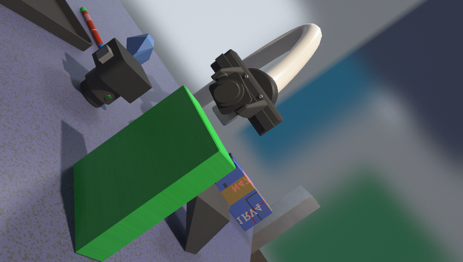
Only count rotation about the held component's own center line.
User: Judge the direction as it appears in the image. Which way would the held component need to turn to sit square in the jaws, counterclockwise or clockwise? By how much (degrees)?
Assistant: counterclockwise, 9°

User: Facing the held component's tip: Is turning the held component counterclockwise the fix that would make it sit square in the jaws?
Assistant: yes
